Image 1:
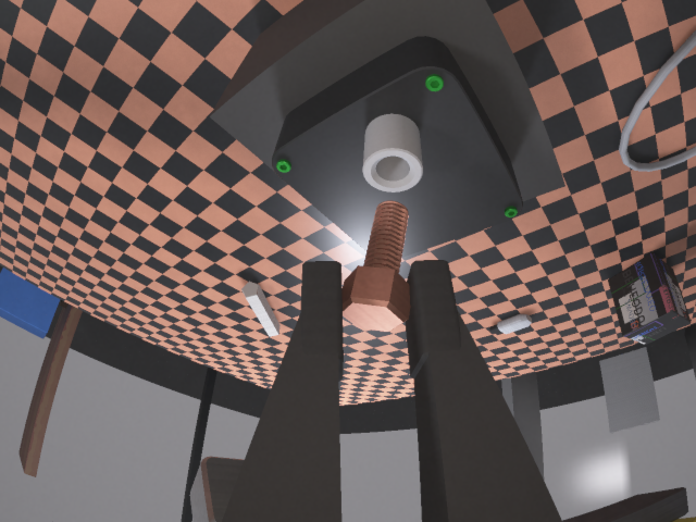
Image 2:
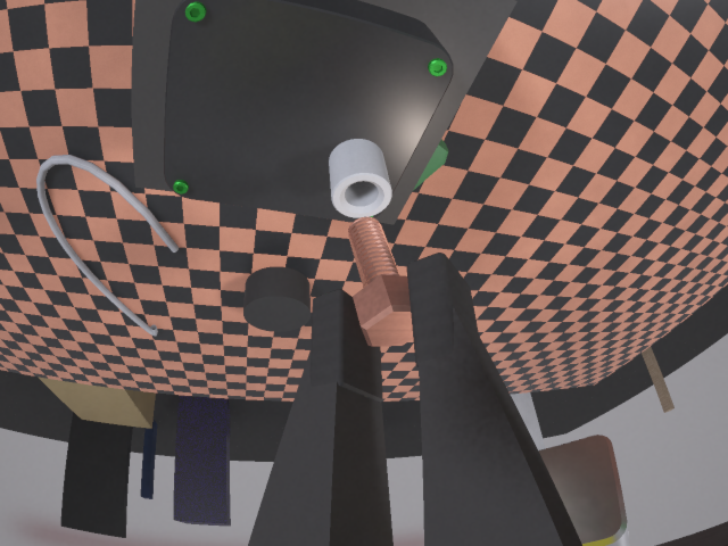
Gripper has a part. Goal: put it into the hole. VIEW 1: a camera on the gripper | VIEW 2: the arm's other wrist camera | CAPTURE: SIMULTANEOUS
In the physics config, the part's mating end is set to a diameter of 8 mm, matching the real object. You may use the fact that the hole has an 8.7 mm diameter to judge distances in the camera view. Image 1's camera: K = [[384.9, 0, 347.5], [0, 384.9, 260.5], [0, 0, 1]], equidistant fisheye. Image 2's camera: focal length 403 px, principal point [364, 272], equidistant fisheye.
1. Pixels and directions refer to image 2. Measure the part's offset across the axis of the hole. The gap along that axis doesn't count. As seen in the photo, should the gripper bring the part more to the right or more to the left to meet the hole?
It should bring it more to the right.

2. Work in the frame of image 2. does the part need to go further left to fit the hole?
no

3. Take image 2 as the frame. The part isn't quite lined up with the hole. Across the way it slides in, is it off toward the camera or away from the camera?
toward

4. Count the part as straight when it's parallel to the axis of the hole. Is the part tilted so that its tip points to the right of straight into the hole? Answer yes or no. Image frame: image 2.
no

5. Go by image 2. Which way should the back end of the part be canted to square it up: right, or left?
It should be canted left.

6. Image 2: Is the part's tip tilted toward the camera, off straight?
No.
